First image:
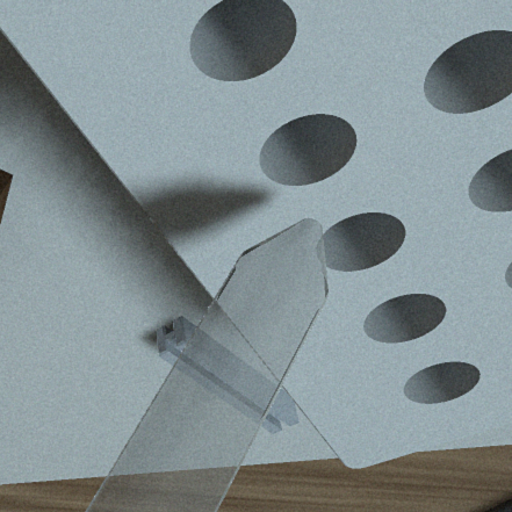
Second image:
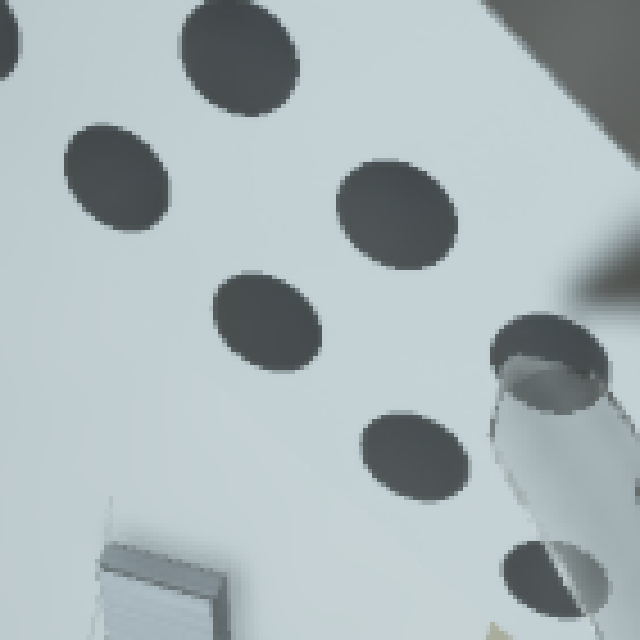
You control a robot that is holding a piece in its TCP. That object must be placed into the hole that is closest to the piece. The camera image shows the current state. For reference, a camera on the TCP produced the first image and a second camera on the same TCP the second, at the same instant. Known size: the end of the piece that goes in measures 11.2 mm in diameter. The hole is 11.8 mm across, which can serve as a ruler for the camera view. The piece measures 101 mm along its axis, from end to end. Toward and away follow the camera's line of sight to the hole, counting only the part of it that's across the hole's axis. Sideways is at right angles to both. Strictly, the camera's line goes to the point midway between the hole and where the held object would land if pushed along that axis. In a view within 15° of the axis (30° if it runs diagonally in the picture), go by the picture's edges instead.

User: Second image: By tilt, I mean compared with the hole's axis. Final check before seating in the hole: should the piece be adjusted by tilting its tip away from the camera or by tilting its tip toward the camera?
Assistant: It should be adjusted by tilting its tip 19° toward the camera.
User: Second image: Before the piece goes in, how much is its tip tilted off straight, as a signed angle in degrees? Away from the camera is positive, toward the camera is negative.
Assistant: +19°
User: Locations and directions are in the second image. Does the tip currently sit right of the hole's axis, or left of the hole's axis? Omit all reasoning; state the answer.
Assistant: Left
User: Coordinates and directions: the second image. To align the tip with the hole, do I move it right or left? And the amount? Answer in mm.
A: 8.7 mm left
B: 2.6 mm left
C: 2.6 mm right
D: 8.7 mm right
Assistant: C
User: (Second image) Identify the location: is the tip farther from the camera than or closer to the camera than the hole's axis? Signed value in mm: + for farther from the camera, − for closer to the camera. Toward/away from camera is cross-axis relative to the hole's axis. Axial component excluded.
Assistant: -4.8
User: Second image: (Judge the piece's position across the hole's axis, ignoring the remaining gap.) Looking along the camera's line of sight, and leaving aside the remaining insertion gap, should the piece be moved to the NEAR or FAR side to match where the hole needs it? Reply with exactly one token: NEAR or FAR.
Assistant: FAR
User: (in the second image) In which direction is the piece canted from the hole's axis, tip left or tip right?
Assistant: Left
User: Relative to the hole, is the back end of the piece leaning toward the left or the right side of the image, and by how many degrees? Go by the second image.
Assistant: Toward the right side, 27 degrees
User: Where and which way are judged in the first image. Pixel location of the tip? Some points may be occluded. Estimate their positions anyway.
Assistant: [311, 226]
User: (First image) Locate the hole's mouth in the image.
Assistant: [307, 151]
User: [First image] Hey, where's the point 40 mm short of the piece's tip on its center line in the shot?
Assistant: [174, 471]
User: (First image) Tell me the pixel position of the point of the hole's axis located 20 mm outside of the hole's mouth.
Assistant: [348, 269]
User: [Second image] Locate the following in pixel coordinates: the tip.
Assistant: [517, 368]
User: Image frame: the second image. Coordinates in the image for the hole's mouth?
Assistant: [550, 364]
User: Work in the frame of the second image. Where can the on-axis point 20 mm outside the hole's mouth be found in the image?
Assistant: [496, 507]
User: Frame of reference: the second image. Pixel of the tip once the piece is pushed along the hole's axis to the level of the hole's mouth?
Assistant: [538, 317]
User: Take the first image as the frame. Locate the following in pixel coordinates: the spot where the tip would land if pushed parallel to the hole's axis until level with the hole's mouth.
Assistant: [297, 183]
